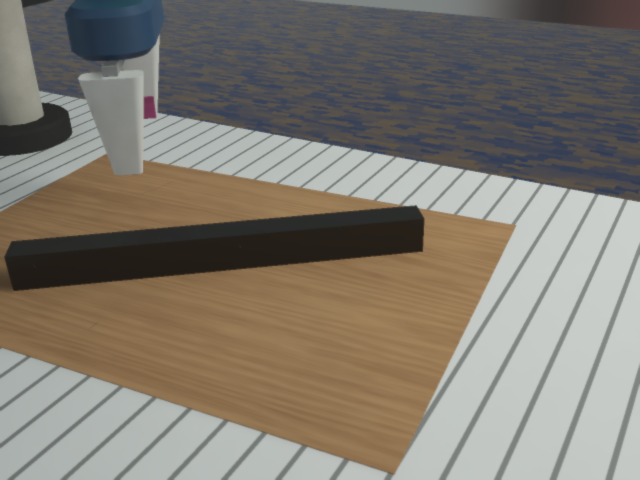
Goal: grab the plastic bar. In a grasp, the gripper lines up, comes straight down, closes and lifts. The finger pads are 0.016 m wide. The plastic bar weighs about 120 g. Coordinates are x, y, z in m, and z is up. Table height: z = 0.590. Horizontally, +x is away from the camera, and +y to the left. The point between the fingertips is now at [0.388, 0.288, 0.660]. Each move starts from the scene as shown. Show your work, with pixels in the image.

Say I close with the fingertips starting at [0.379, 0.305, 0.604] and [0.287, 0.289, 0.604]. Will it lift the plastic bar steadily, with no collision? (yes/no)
Open fingertips: [123, 224] and [112, 298]
Their height above the table: 0.014 m
Way in: clear.
The fingers overlap it by 0.011 m from their tips.
Width at the pads: 0.019 m
Once gripped, the pads press on it head-on.
Weight: about 120 g
Center of mass: [222, 246], 0.065 m horizontally from the middle of where it's gripped
The pads can hold that.
Answer: yes

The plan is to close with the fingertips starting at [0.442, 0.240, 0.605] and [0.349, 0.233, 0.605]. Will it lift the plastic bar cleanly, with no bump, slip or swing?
Open fingertips: [226, 182] and [222, 241]
Their height above the table: 0.015 m
Way in: a finger hits the plastic bar at [209, 229].
Answer: No

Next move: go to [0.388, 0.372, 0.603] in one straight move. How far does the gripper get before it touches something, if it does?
Path of the gripper's tip: [138, 142] to [30, 221]
Height above the table: 0.070 m to 0.013 m
After 0.082 m, a finger hits the plastic bar at [22, 240].
Answer: About 0.082 m

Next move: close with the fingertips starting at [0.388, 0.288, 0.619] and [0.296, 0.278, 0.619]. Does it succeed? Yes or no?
Open fingertips: [146, 197] and [131, 266]
Their height above the table: 0.029 m
Way in: clear.
Between the pads: nothing. They close 0.005 m short of it.
Answer: No

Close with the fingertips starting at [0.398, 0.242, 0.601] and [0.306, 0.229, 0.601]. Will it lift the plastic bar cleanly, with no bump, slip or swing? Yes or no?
Open fingertips: [217, 213] and [221, 282]
Their height above the table: 0.011 m
Way in: clear.
The fingers overlap it by 0.014 m from their tips.
Width at the pads: 0.019 m
Once gripped, the pads press on it head-on.
Weight: about 120 g
Center of mass: [222, 246], 0.002 m horizontally from the middle of where it's gripped
The pads can hold that.
Answer: Yes

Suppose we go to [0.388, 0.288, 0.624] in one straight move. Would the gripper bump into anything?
Path of the gripper's tip: [138, 142] to [145, 192]
Height above the table: 0.070 m to 0.034 m
Nothing is in the way.
Answer: No

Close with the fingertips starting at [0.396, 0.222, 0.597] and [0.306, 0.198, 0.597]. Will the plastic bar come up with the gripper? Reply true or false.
Open fingertips: [246, 219] and [272, 287]
Their height above the table: 0.007 m
Way in: clear.
The fingers overlap it by 0.018 m from their tips.
Width at the pads: 0.021 m
Once gripped, the pads press on it about 5° from head-on.
Weight: about 120 g
Center of mass: [222, 246], 0.023 m horizontally from the middle of where it's gripped
The pads can hold that.
Answer: true

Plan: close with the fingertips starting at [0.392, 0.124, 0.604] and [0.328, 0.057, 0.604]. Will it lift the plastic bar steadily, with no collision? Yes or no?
Open fingertips: [384, 209] and [501, 253]
Their height above the table: 0.014 m
Way in: clear.
The fingers overlap it by 0.011 m from their tips.
They only catch its edge, so the first finger pushes it aside.
Answer: No
